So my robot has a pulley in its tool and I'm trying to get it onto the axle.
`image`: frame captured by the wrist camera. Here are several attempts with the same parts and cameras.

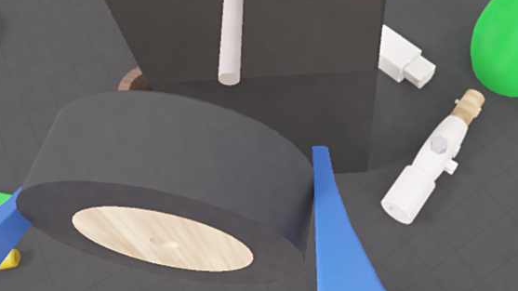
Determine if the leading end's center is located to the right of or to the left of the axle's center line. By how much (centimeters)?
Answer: left, 0.72 cm
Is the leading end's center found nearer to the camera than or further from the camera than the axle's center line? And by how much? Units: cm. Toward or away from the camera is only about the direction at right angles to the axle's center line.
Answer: further, 0.17 cm
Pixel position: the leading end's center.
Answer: (189, 161)
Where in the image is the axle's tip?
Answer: (229, 78)
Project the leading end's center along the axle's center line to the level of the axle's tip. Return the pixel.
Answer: (197, 80)

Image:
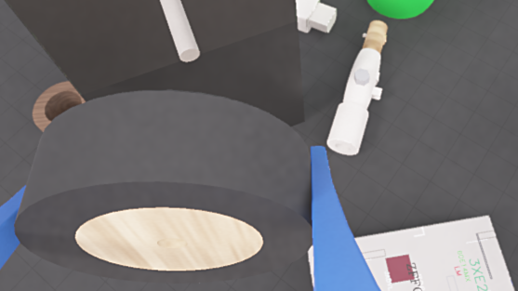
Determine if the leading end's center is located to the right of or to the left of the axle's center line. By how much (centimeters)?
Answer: left, 0.90 cm
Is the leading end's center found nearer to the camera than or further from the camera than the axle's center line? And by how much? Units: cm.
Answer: nearer, 0.29 cm
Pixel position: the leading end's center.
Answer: (181, 161)
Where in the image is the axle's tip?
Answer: (189, 55)
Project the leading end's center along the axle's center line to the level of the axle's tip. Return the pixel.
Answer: (150, 59)
